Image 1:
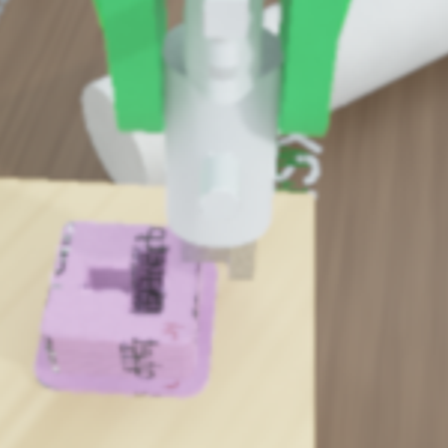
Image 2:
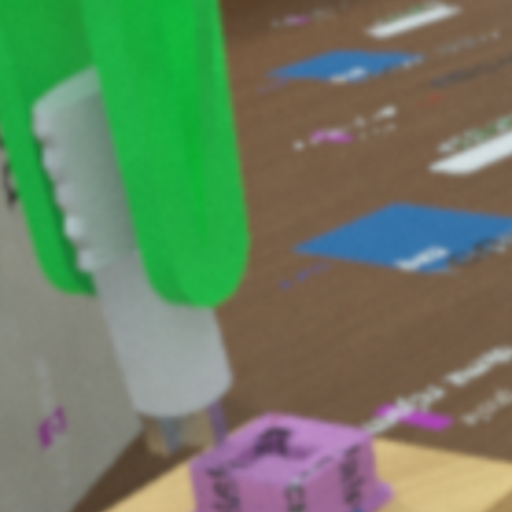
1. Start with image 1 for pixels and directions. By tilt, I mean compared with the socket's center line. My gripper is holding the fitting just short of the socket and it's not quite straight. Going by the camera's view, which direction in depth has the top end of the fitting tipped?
Away from the camera
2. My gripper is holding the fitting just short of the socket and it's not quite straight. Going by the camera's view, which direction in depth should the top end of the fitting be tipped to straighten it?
Toward the camera
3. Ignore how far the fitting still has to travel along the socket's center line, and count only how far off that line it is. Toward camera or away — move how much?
2.0 mm toward the camera.
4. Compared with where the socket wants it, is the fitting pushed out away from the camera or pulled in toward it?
Pushed out
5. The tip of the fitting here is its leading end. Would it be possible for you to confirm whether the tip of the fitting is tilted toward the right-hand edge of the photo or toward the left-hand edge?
It is tilted toward the left-hand edge.
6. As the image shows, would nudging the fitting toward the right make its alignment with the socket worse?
Yes
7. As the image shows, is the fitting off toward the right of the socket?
Yes
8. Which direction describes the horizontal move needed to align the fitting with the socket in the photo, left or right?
Left
